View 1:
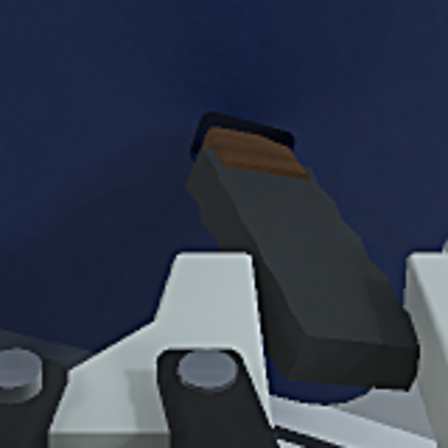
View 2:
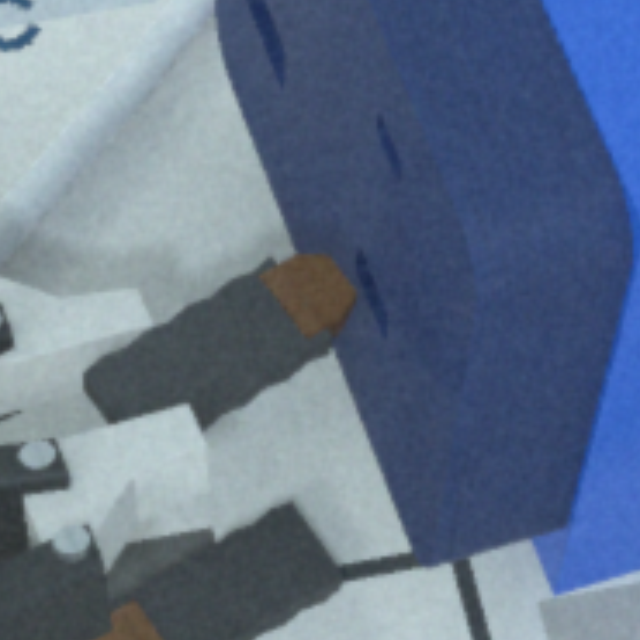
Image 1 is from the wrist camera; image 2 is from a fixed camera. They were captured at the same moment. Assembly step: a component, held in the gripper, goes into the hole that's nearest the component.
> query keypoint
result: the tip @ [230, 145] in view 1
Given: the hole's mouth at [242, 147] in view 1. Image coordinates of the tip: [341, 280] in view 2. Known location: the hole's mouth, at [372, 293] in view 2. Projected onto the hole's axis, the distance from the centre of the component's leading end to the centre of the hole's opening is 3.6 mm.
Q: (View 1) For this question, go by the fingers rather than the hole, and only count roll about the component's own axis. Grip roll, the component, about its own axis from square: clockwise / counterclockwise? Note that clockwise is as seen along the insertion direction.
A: Clockwise
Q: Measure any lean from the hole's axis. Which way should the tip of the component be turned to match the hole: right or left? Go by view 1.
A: Right
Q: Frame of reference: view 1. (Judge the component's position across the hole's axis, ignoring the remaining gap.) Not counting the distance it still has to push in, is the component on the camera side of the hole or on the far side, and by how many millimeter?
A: On the camera side, 2.5 mm.
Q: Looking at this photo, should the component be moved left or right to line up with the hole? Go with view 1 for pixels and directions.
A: It should be moved right.
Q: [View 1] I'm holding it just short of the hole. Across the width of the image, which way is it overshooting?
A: To the left.
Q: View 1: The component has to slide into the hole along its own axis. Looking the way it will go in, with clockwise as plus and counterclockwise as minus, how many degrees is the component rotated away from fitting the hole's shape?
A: +4°
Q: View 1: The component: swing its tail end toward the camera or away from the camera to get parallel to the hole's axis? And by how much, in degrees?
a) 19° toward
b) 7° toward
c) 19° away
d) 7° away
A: b
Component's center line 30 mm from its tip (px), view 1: [330, 313]
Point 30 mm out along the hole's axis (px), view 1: [260, 297]
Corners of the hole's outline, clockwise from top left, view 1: [203, 109], [298, 134], [279, 185], [186, 161]
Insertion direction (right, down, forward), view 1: [0.01, -0.34, 0.94]
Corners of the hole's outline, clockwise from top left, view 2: [358, 241], [389, 318], [385, 345], [355, 269]
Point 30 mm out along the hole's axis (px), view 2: [157, 353]
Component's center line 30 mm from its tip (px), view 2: [154, 393]
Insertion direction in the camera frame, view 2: [0.95, -0.27, 0.18]
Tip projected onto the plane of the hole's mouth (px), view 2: [367, 272]
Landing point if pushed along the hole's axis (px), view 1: [228, 131]
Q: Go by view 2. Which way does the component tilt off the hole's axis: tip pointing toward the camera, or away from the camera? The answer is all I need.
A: Away
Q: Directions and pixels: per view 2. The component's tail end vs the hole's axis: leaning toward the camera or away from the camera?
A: Toward
